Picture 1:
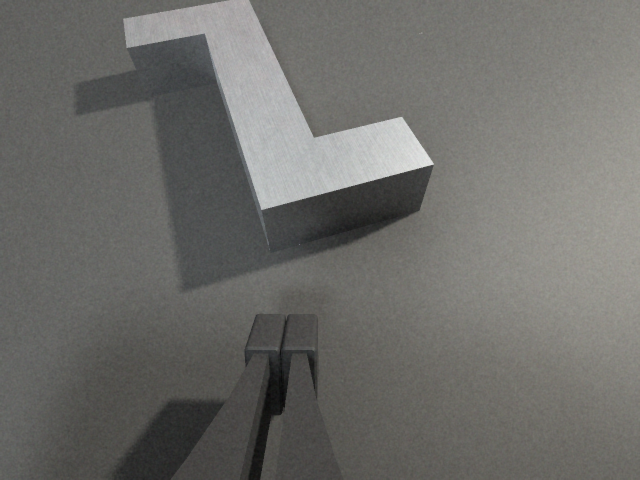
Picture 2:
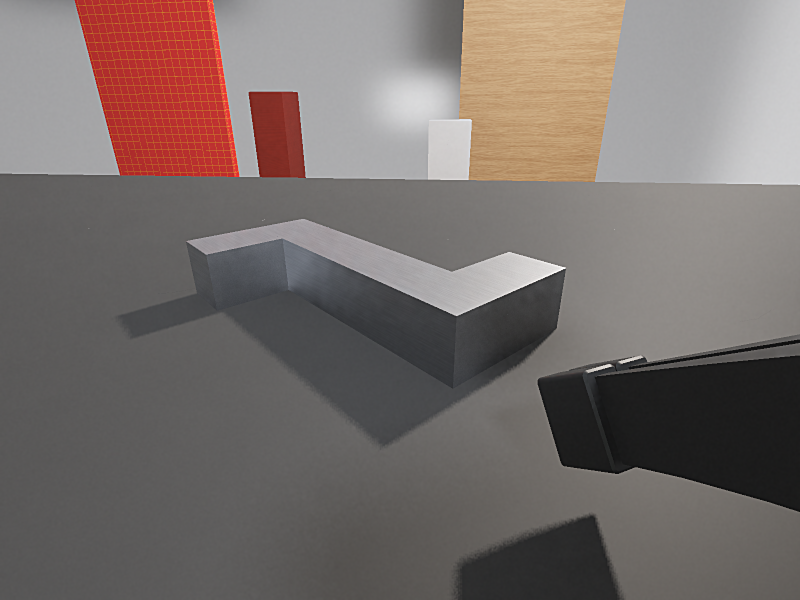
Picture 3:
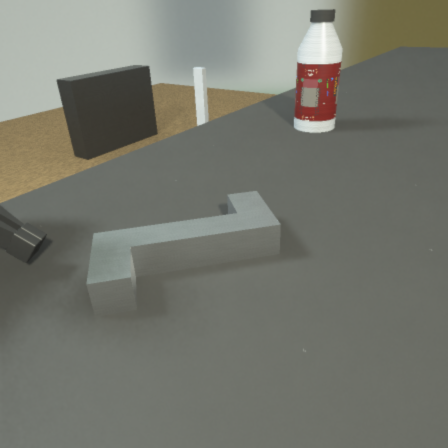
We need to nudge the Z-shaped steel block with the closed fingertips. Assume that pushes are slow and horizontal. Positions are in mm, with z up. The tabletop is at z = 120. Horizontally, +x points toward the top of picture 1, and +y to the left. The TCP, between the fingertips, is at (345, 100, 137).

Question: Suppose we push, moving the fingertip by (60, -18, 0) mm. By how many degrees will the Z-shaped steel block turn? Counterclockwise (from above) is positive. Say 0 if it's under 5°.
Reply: 9

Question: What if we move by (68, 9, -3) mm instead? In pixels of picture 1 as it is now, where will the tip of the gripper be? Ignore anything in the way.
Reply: (271, 164)

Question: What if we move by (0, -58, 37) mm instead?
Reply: (582, 275)

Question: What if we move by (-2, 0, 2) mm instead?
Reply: (286, 351)
